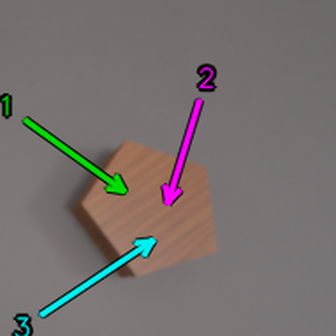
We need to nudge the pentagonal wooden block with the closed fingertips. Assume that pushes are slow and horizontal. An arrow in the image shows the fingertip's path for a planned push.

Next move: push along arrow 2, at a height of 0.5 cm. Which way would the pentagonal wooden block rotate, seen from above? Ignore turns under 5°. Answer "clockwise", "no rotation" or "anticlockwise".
clockwise
